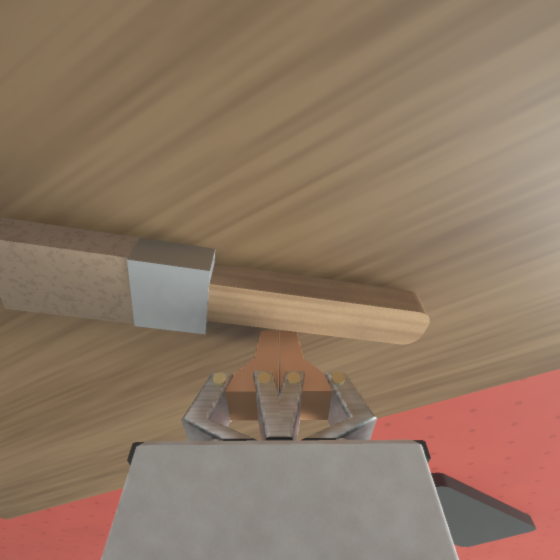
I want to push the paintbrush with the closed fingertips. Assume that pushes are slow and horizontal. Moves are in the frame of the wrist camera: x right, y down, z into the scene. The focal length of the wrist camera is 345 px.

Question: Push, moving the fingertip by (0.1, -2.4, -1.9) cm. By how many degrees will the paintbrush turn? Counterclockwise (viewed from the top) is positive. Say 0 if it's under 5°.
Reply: 20
